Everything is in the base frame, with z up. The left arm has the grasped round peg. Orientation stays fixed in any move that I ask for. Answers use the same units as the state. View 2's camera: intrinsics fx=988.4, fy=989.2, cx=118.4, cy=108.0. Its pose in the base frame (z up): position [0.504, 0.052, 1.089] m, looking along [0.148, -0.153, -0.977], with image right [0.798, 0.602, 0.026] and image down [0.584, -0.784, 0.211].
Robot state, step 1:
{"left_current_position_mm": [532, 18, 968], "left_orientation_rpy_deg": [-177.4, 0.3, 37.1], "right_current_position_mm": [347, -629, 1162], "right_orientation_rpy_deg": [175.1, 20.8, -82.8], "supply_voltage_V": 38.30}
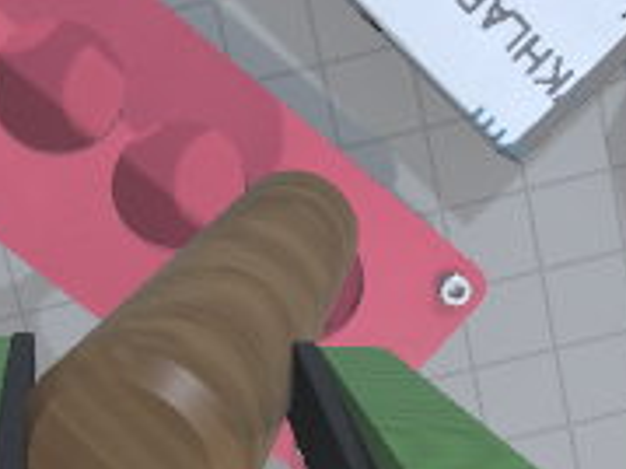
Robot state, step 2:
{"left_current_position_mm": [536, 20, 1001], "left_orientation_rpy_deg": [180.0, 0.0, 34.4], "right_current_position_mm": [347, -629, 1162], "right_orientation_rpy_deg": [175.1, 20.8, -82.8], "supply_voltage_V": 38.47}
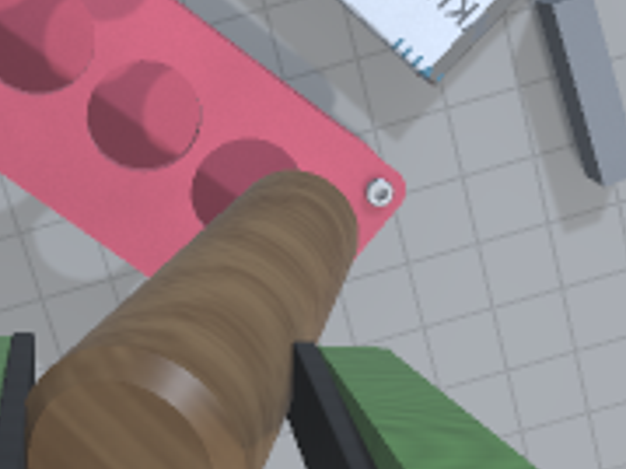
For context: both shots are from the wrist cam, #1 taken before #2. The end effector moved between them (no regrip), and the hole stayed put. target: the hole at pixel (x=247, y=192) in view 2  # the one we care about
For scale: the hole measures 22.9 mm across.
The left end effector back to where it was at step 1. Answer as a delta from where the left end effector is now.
[-4, -2, -33]

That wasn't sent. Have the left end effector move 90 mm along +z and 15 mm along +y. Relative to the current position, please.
[0, 15, 90]

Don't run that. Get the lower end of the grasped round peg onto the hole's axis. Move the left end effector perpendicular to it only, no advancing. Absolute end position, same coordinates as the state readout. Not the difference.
[540, 13, 1001]
